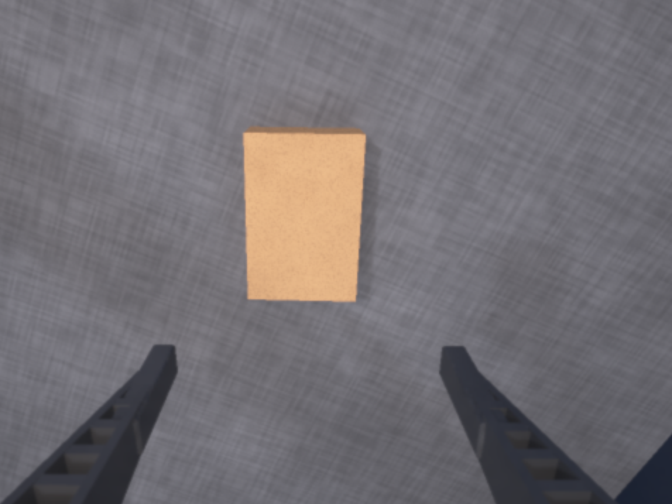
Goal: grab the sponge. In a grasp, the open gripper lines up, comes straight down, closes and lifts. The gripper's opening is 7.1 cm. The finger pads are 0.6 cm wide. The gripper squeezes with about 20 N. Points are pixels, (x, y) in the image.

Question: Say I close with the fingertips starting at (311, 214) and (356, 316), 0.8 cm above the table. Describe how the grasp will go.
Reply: A finger hits the sponge on the way in.
